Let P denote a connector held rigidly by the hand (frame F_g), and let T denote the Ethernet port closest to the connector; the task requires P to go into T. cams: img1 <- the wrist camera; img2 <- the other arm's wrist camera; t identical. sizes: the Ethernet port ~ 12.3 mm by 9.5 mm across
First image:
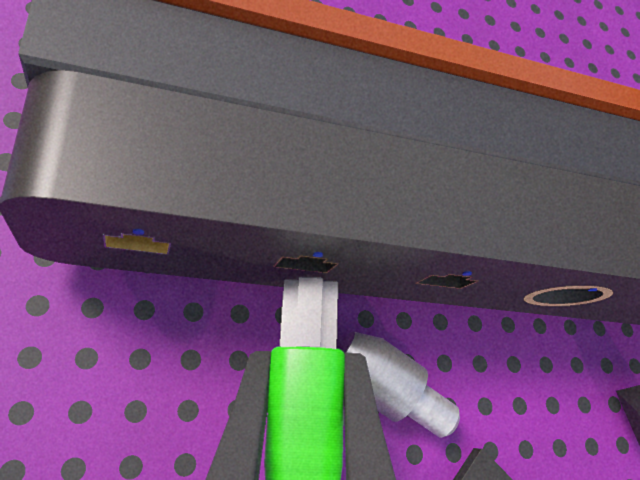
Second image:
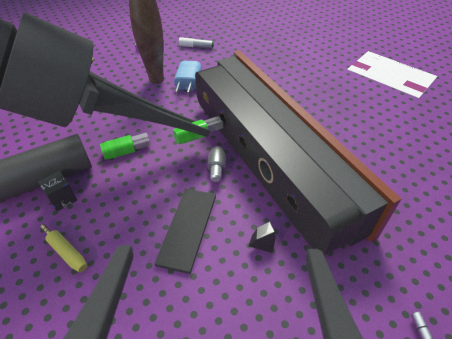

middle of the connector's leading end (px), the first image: (311, 284)
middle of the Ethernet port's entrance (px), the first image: (305, 265)
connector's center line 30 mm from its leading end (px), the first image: (305, 426)
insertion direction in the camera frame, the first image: [0.02, -0.94, 0.35]
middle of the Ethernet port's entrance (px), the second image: (223, 118)
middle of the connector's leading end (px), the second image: (220, 122)
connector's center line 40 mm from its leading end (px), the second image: (179, 135)
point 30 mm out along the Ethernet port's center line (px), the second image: (192, 129)
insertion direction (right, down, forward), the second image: [0.88, -0.35, 0.31]
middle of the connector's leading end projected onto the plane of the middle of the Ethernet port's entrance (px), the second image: (224, 121)
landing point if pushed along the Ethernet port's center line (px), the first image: (311, 267)
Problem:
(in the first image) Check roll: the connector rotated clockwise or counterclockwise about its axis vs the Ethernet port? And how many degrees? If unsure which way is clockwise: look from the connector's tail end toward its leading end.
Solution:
counterclockwise, 19°
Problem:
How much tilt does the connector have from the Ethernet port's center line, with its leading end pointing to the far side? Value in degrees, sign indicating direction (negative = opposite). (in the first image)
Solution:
1
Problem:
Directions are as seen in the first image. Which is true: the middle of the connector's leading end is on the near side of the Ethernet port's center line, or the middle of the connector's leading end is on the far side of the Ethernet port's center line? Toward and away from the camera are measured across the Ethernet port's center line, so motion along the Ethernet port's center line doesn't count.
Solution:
far side
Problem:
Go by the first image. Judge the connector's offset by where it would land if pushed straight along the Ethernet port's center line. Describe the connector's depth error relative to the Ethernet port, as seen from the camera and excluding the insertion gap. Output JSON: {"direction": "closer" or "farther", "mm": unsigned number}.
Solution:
{"direction": "farther", "mm": 2}
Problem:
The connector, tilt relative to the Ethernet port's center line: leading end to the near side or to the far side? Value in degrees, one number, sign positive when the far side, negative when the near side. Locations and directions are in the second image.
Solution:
0
